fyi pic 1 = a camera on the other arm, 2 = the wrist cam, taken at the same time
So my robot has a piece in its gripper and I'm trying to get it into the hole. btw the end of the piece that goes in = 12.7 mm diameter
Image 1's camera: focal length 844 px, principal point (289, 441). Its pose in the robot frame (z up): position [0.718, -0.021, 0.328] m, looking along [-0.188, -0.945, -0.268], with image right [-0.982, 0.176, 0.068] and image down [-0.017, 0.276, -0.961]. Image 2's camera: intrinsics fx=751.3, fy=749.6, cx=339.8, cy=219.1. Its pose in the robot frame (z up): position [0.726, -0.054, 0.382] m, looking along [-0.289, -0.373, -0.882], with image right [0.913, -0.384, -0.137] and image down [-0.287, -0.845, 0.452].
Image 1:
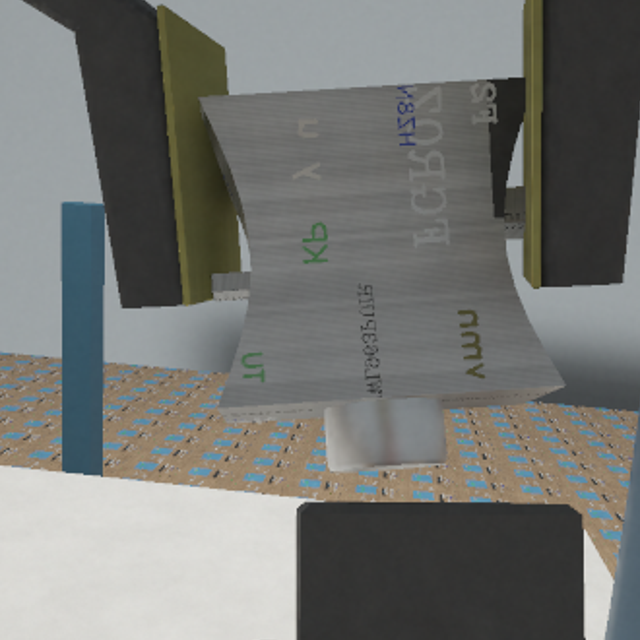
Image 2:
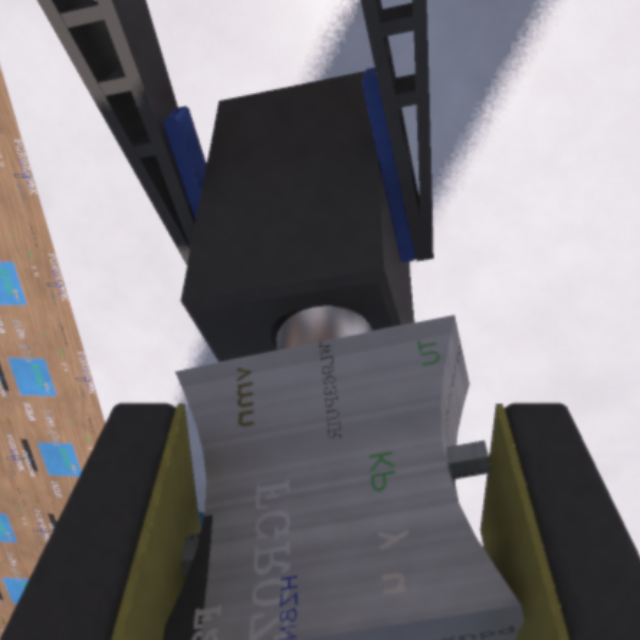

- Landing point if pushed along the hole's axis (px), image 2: (324, 312)
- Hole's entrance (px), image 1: (403, 502)
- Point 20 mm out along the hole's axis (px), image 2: (313, 470)
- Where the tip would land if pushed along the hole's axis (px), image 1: (387, 503)
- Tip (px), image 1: (387, 468)
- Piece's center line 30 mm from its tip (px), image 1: (366, 194)
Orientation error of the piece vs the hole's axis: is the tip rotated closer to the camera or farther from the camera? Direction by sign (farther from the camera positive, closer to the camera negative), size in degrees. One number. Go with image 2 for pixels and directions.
0
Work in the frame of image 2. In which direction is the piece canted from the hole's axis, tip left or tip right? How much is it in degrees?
Left, 4°
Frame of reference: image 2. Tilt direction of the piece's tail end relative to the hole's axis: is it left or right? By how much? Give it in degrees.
Right, 4°
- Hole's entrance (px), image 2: (316, 336)
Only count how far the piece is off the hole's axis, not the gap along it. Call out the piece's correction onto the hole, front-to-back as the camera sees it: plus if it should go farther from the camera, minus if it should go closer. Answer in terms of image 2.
+5.5 mm
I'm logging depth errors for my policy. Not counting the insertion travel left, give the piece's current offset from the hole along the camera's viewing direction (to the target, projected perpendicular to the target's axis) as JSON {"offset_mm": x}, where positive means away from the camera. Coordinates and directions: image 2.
{"offset_mm": -5.5}
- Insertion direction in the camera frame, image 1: [0.00, 1.00, -0.07]
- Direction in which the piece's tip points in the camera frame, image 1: [0.07, 0.99, -0.08]
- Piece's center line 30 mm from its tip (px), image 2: (341, 569)
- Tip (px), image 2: (324, 335)
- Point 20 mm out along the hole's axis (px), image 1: (403, 326)
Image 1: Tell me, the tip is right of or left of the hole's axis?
Left
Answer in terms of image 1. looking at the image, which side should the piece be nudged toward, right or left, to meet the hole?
right
